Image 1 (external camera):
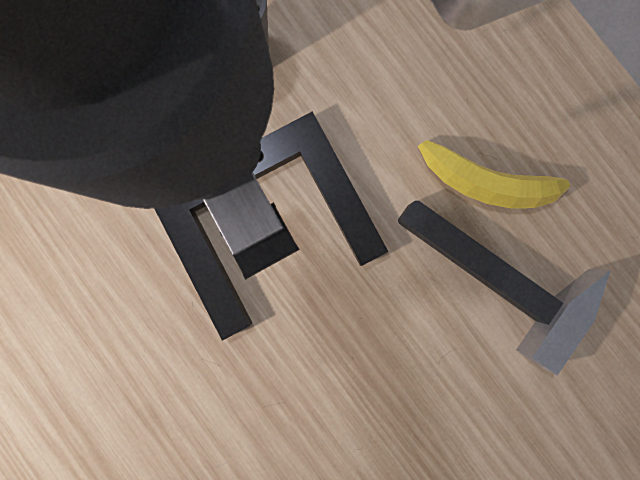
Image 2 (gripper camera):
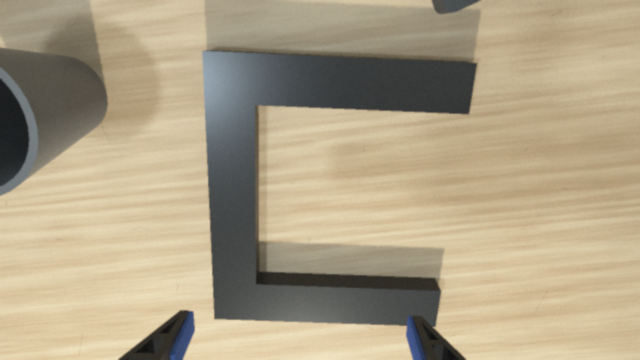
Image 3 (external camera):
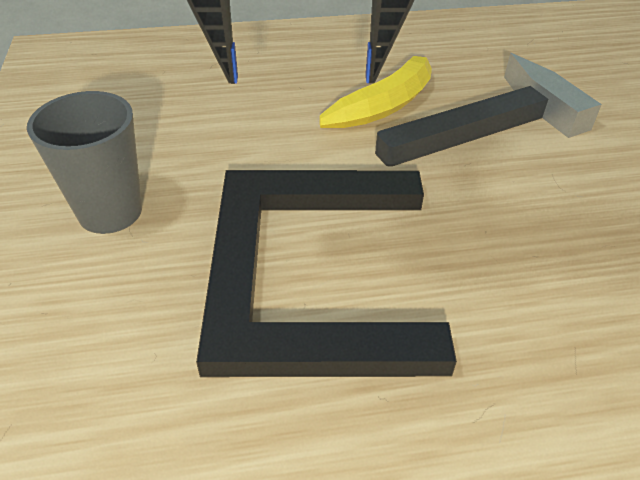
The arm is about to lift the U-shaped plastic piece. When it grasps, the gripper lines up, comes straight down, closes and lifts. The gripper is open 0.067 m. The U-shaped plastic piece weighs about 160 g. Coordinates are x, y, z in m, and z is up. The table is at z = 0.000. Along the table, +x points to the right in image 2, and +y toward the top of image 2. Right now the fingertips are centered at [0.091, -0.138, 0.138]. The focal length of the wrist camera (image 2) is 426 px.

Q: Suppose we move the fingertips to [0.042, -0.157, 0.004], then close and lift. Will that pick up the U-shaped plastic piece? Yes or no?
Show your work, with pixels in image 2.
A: Open fingertips: [178, 210] and [285, 212]
Their height above the table: 0.004 m
Way in: clear.
The fingers overlap it by 0.012 m from their tips.
Width at the pads: 0.027 m
Once gripped, the pads press on it head-on.
Weight: about 160 g
Center of mass: [304, 198], 0.046 m horizontally from the middle of where it's gripped
The pads can hold that.
Answer: Yes
